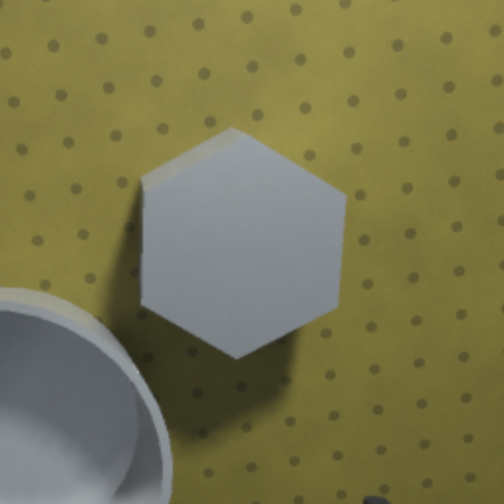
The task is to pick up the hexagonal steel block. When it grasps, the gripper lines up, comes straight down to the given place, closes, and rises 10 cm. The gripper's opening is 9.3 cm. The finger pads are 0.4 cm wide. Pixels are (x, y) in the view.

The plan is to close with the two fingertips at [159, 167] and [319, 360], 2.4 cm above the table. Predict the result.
It's held firmly, and lifts cleanly.
